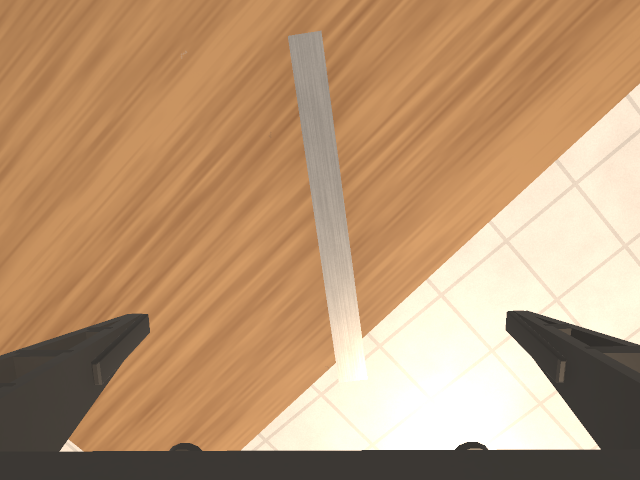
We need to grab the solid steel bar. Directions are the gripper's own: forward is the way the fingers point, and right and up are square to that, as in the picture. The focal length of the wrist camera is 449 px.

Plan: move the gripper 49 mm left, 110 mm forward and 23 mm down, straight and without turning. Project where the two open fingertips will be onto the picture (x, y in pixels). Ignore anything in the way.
[141, 283] and [332, 281]

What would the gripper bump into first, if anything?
The solid steel bar

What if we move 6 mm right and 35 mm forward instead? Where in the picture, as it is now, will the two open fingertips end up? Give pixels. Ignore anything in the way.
[200, 286] and [483, 283]

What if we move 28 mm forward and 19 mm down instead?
[183, 343] and [471, 341]

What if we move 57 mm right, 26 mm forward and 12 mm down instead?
[340, 323] and [637, 321]

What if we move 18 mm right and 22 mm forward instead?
[227, 297] and [533, 294]

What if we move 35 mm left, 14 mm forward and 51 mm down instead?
[78, 442] and [376, 441]

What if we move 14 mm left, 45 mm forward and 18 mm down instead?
[162, 322] and [422, 320]

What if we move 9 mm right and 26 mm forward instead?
[202, 294] and [501, 291]

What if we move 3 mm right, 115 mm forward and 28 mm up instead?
[232, 189] and [428, 186]
